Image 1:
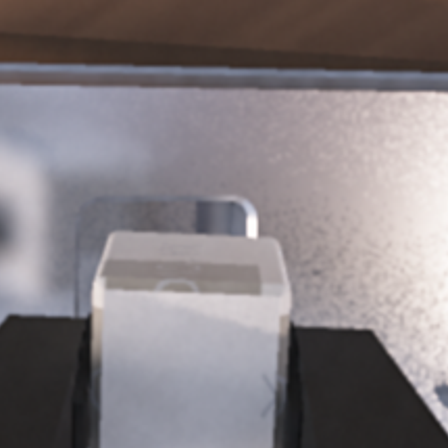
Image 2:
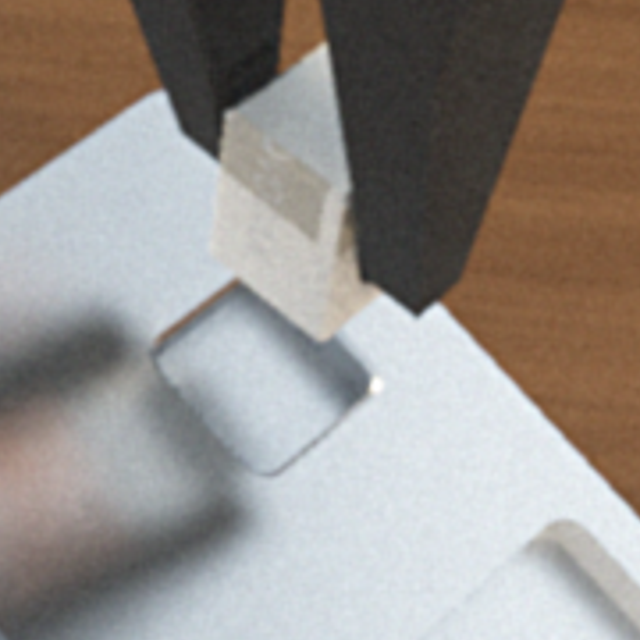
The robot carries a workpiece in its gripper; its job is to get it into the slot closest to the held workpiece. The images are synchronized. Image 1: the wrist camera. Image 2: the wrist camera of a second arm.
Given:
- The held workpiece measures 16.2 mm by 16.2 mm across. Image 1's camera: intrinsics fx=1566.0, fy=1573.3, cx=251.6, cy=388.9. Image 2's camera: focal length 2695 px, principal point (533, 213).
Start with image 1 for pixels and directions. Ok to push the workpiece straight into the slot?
Not yet. Tilt the workpiece's tail end 16 degrees to the right, pivoting on its leading end. Shift the workpiece 2.5 mm to the right and 2.1 mm toward the bottom of the picture. Then slide it straight in.
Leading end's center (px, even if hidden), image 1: (191, 316)
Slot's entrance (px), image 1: (165, 288)
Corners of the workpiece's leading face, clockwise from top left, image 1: (118, 238), (269, 245), (262, 391), (114, 385)
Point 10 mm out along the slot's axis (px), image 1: (189, 310)
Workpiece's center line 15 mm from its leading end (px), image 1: (189, 355)
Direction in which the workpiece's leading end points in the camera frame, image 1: [-0.03, -0.27, 0.96]
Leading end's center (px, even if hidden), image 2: (316, 260)
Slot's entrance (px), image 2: (267, 366)
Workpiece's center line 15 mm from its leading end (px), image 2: (332, 165)
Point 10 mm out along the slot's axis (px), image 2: (293, 328)
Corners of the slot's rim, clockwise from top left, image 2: (148, 350), (269, 258), (382, 381), (265, 478)
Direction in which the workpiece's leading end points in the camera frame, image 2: [-0.17, 0.64, 0.75]
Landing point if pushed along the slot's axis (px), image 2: (264, 338)
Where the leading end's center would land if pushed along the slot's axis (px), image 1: (142, 270)
